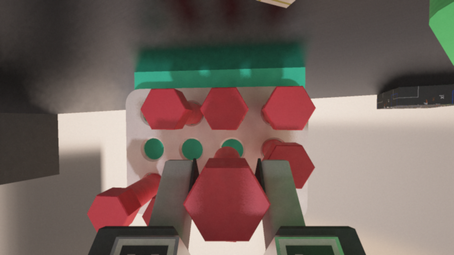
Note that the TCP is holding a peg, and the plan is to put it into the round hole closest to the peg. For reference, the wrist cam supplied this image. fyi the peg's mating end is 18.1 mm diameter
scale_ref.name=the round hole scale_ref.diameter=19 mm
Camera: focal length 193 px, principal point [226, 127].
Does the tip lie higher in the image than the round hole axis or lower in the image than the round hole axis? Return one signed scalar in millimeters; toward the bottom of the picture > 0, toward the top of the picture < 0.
1.9
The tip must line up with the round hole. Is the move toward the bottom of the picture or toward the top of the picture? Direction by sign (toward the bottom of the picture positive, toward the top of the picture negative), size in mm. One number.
-1.9
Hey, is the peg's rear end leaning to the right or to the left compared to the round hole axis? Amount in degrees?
6° right
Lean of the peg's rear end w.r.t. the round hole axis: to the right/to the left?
Right
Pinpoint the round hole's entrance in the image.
[231, 150]
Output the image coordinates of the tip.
[227, 159]
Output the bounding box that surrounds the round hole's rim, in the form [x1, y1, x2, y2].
[220, 139, 243, 161]
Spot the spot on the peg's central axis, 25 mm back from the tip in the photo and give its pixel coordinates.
[227, 168]
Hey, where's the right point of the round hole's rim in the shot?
[243, 150]
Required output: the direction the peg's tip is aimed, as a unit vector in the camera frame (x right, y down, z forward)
[0.00, -0.02, 1.00]
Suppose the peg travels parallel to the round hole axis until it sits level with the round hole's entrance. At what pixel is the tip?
[230, 152]
